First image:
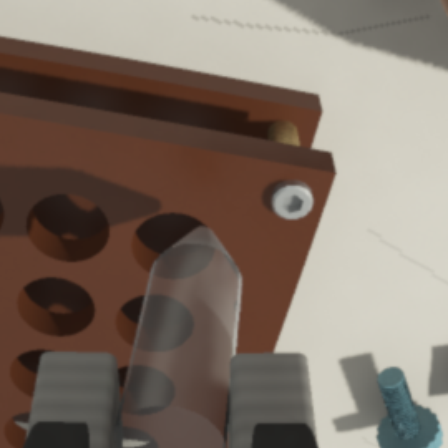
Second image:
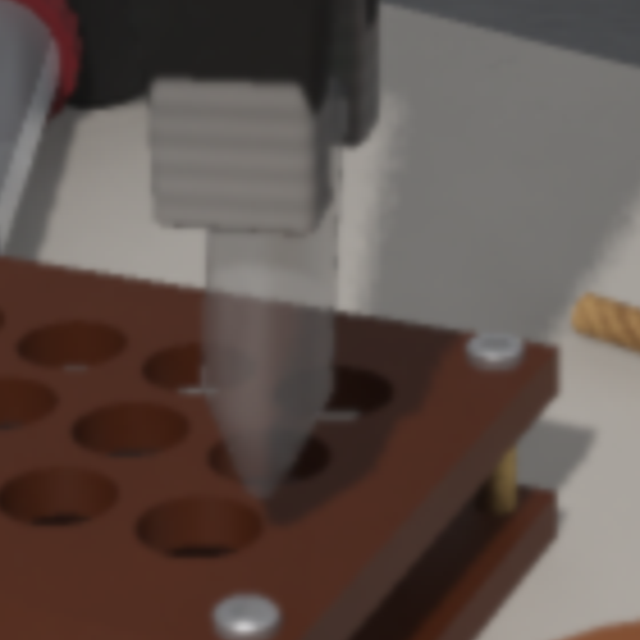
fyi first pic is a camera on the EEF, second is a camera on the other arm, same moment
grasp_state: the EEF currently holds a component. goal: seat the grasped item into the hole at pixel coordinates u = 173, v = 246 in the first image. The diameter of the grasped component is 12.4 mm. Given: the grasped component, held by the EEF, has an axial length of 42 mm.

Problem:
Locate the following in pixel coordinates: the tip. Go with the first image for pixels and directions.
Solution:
(203, 235)
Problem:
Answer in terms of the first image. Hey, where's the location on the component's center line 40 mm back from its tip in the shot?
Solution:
(170, 435)
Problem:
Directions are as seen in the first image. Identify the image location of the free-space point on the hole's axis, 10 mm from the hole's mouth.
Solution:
(171, 288)
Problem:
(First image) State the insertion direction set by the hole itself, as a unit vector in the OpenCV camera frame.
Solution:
[0.00, -0.55, 0.84]
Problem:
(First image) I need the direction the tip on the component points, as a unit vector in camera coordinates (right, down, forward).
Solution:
[0.09, -0.50, 0.86]
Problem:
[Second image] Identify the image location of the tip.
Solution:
(261, 491)
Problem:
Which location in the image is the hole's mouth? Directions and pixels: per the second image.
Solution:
(198, 526)
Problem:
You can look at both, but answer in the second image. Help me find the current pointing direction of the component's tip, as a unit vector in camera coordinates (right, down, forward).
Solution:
[0.03, 0.93, 0.36]
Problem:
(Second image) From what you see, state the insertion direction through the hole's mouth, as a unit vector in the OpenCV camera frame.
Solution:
[0.12, 0.90, 0.41]
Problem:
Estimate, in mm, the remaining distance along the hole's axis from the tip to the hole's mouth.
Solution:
7.6 mm
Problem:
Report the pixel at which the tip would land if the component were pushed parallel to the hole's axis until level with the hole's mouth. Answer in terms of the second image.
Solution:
(264, 557)
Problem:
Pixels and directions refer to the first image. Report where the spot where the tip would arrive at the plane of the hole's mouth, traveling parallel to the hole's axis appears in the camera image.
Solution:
(203, 205)
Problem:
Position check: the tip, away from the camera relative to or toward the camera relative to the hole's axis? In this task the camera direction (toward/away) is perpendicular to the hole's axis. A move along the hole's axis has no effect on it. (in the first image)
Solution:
toward
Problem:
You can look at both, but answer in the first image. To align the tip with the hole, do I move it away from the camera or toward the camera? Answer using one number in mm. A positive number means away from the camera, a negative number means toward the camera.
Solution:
8.0
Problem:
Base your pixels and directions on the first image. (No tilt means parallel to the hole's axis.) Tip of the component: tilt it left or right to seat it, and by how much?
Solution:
Left by 5°
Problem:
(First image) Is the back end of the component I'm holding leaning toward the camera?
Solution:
Yes.
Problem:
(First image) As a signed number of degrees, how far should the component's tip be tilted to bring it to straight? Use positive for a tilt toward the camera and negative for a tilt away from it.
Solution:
+3°
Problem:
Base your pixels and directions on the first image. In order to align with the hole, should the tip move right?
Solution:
no
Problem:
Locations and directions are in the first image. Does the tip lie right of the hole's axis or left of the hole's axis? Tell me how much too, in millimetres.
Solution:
right, 4.5 mm
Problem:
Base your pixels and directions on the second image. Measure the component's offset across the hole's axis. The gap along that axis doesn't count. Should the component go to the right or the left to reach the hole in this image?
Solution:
The left
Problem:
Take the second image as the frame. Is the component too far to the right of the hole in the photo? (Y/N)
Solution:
Y
